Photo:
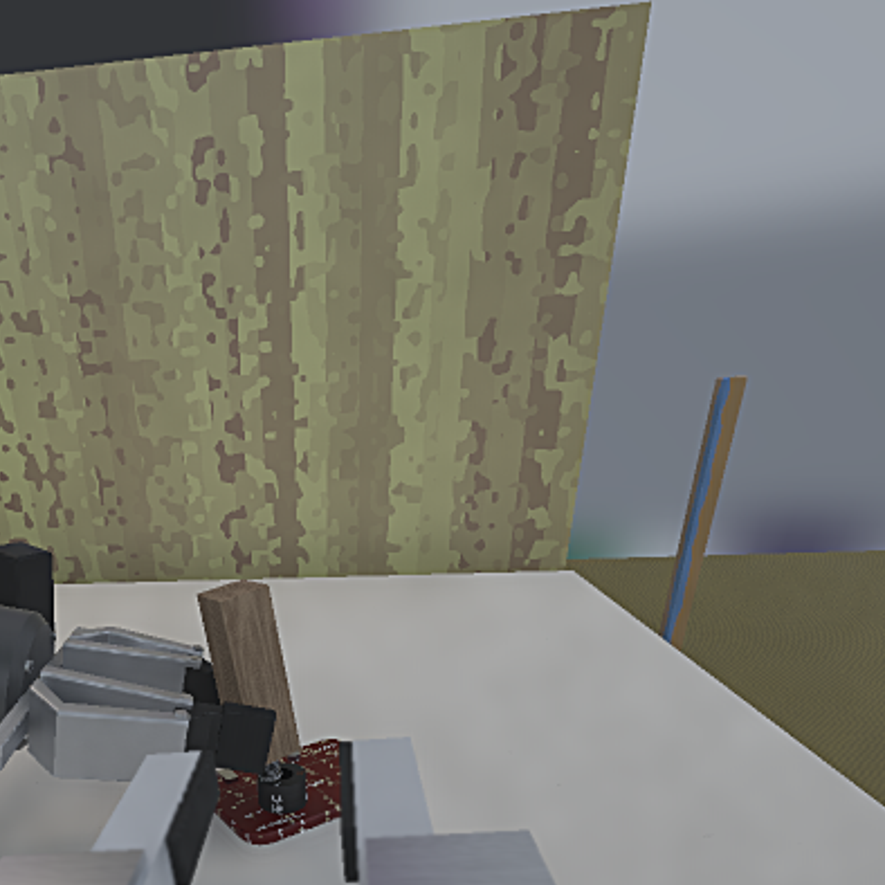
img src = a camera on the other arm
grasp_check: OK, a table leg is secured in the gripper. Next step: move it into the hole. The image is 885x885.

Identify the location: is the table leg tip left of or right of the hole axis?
left
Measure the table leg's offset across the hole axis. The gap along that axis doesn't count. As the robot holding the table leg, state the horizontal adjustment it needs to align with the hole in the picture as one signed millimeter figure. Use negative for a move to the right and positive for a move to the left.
-4.7 mm
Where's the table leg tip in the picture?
(271, 776)
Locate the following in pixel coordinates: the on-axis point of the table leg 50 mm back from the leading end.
(248, 669)
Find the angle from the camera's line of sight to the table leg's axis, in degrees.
61°
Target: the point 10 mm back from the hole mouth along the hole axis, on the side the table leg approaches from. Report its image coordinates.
(280, 753)
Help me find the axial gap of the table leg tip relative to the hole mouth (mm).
0.7 mm
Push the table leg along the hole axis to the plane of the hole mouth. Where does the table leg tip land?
(271, 777)
